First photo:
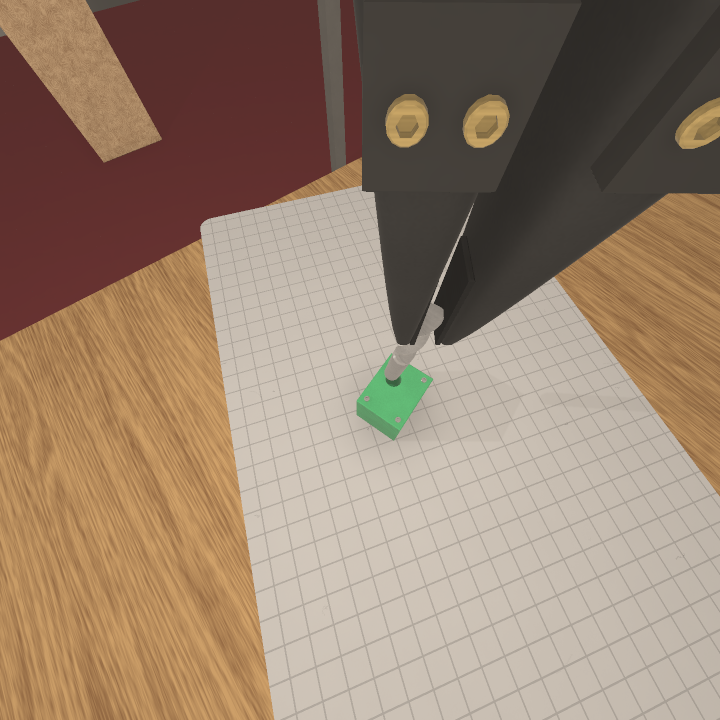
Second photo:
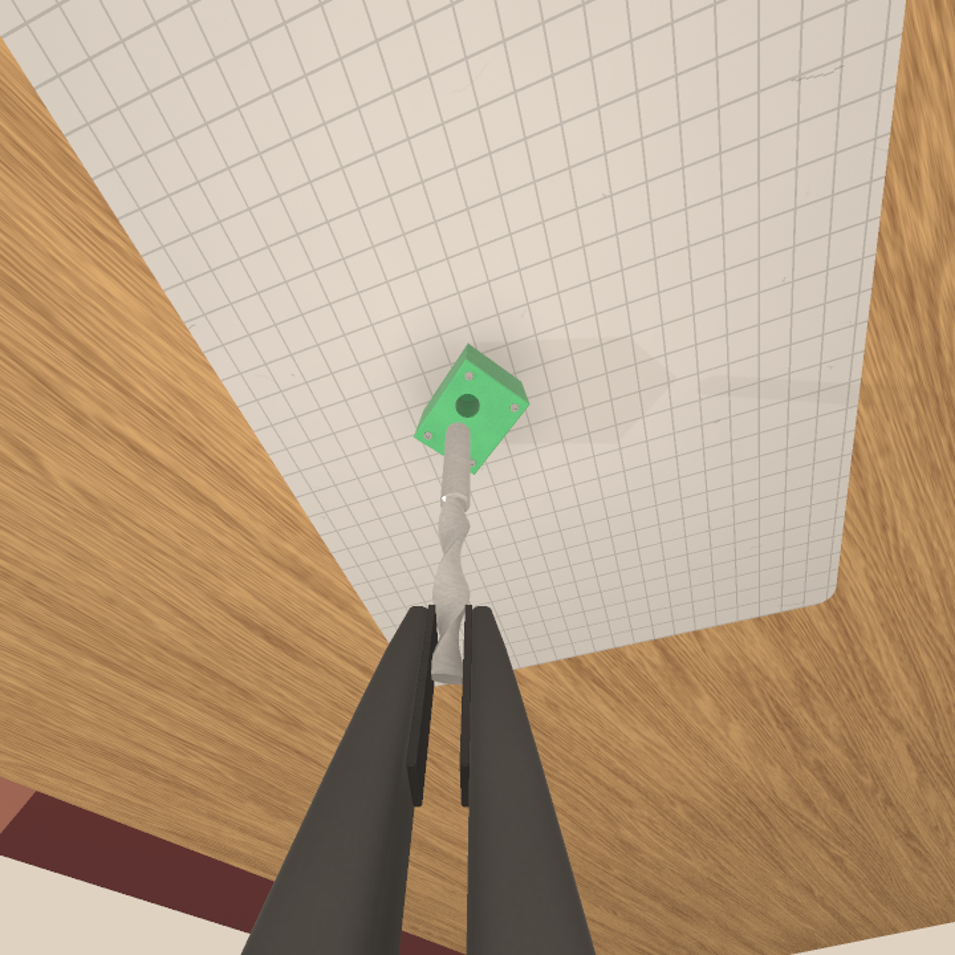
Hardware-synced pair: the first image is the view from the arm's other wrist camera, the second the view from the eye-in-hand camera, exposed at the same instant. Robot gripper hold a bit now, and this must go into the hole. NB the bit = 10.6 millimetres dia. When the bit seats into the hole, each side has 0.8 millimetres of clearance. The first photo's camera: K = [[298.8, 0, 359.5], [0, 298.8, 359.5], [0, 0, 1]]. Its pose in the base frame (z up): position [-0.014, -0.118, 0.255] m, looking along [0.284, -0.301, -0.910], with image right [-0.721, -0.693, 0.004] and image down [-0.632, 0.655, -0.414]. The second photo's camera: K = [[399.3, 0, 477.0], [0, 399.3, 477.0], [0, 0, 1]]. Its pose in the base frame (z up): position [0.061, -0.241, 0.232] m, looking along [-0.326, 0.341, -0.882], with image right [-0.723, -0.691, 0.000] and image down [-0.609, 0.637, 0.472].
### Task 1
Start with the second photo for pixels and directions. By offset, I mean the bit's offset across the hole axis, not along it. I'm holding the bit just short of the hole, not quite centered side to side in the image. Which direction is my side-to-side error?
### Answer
Leftward.

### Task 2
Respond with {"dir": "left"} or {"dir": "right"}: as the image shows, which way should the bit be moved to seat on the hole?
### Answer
{"dir": "right"}

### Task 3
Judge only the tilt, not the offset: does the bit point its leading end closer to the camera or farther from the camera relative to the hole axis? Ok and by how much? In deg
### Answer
11° closer

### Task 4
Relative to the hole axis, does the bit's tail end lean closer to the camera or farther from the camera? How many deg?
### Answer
11° farther

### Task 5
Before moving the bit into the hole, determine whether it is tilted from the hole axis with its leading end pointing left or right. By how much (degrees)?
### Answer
2° left

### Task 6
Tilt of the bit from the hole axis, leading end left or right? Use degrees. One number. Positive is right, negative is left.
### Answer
-2

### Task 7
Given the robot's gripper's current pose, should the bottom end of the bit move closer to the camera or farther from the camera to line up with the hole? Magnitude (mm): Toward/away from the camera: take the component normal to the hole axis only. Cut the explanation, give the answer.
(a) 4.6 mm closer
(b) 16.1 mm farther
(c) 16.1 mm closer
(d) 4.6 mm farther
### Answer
a

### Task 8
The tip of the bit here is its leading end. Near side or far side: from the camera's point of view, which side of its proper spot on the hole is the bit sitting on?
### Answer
Far side

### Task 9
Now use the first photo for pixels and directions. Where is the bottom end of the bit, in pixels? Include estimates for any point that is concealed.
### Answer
[391, 373]

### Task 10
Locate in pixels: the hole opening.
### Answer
[393, 379]

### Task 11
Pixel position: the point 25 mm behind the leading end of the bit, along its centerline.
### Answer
[397, 364]

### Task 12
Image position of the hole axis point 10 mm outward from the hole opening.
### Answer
[395, 374]

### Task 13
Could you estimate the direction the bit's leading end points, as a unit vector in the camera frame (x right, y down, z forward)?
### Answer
[-0.02, 0.24, 0.97]

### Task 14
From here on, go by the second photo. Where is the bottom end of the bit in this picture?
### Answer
[458, 431]

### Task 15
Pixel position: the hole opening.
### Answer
[467, 405]

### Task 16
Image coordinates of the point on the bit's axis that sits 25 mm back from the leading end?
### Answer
[456, 465]

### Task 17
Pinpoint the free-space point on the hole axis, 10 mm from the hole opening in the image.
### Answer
[467, 412]

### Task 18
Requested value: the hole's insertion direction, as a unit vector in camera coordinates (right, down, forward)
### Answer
[0.00, -0.47, 0.88]

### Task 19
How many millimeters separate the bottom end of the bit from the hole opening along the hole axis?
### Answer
23.1 mm

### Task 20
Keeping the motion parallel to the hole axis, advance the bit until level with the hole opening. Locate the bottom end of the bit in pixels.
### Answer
[460, 414]

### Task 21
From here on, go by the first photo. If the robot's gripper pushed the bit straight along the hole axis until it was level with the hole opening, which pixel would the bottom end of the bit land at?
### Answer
[388, 384]

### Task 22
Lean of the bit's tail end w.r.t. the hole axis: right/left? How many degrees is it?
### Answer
4° right

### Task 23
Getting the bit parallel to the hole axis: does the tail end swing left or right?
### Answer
Left
